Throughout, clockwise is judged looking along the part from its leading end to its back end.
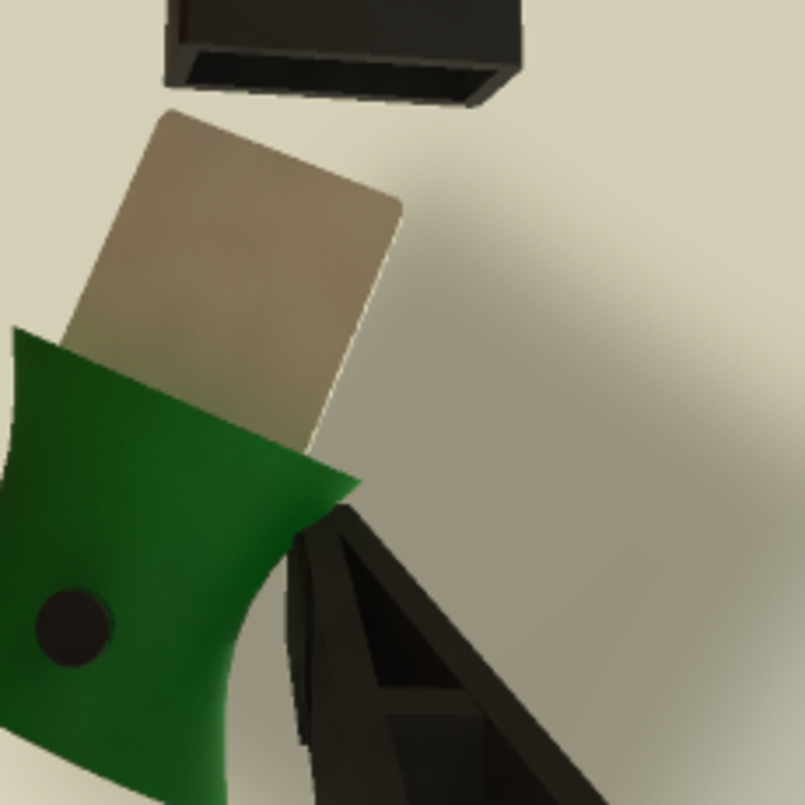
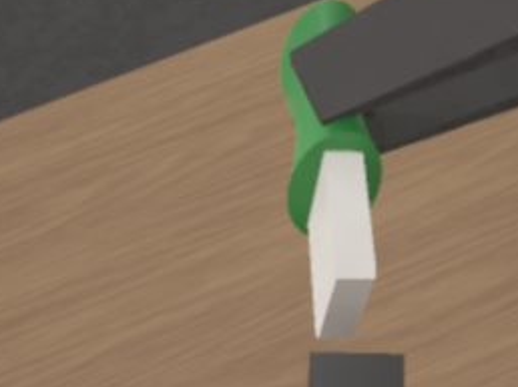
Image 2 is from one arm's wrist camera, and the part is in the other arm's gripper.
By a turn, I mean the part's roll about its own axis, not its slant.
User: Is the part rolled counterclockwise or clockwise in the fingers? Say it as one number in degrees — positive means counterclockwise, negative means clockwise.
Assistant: -8
